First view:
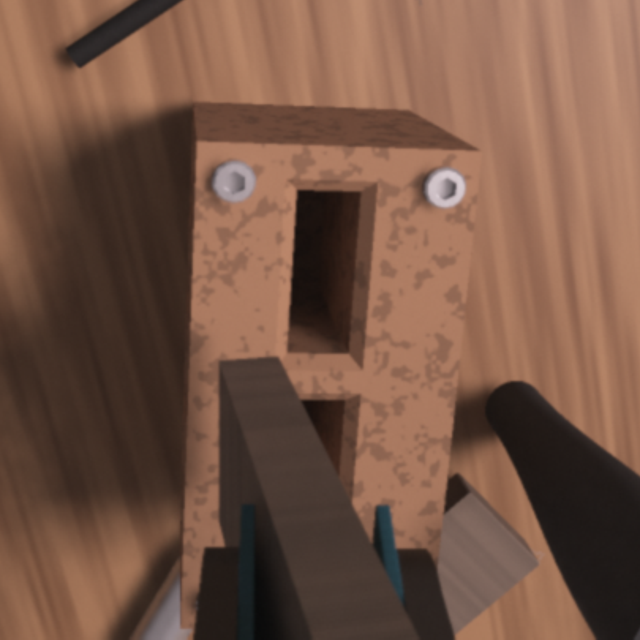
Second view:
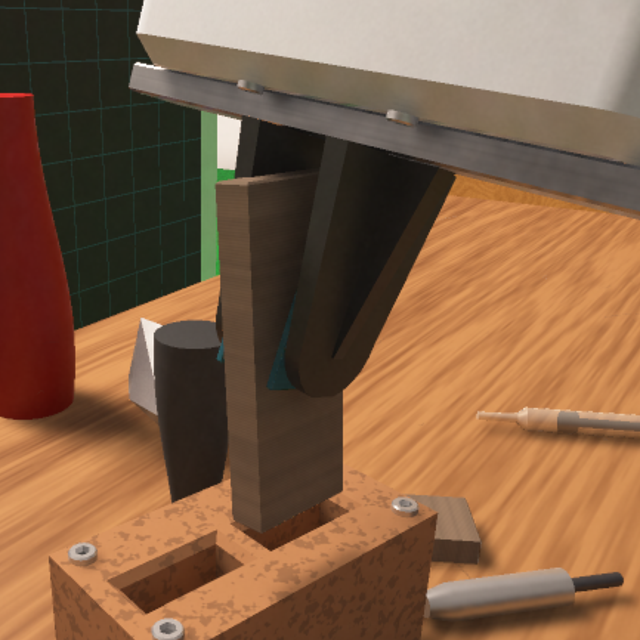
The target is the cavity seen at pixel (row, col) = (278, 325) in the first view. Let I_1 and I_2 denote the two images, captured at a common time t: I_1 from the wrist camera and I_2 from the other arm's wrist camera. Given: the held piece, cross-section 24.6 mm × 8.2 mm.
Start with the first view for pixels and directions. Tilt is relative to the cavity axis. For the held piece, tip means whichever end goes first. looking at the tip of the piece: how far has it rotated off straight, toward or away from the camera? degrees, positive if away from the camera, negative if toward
-2°
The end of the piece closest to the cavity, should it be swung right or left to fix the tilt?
It should be swung right.
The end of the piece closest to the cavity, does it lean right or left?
It leans left.
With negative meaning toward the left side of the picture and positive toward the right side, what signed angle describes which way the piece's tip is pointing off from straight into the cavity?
-5°
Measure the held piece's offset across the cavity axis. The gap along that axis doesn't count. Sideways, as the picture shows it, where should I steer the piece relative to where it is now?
Further right
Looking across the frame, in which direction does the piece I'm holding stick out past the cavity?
To the left.
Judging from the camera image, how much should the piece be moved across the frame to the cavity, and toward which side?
17.2 mm toward the right
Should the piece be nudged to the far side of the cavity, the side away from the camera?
No
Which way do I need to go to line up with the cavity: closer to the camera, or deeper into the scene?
Closer to the camera.
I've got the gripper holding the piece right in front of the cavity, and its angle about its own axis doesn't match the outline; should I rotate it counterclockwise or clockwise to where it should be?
Rotate it 2° clockwise.
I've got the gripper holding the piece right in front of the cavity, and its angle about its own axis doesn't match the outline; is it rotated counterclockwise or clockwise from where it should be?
It's rotated 2° counterclockwise from where it should be.
